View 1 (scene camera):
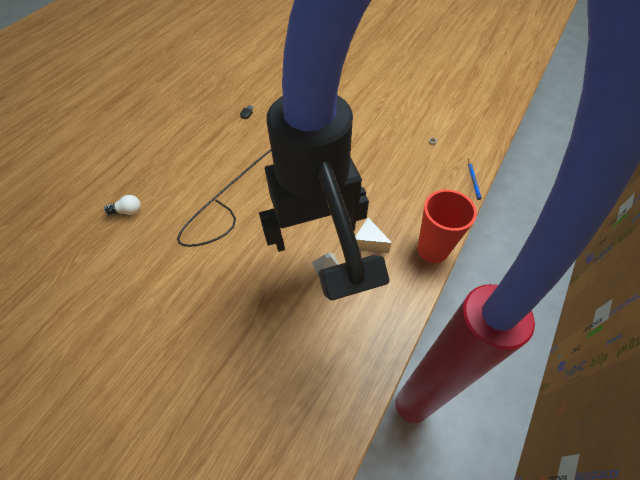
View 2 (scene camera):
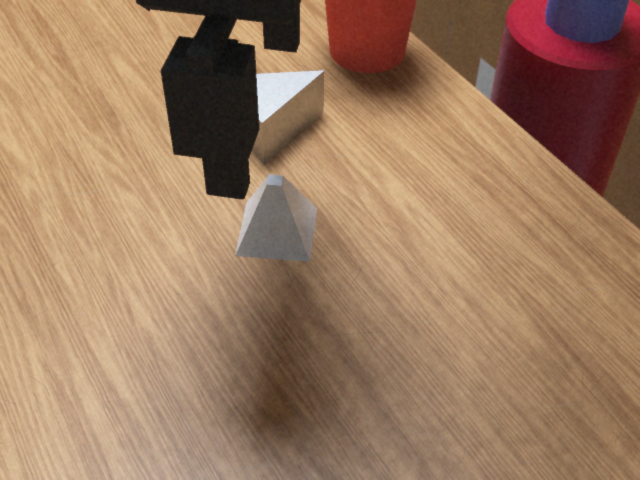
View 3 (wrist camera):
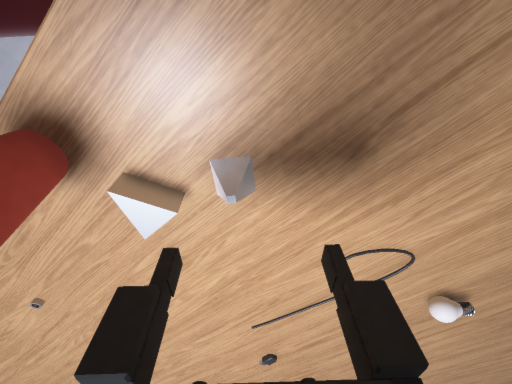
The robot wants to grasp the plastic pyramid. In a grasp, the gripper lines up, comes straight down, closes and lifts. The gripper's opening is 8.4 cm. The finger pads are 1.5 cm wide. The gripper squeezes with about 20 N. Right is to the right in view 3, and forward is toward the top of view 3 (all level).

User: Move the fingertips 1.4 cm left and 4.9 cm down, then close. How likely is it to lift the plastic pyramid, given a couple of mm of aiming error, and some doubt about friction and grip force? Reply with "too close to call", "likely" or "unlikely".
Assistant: unlikely

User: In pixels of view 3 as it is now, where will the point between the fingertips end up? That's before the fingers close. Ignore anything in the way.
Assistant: (233, 204)
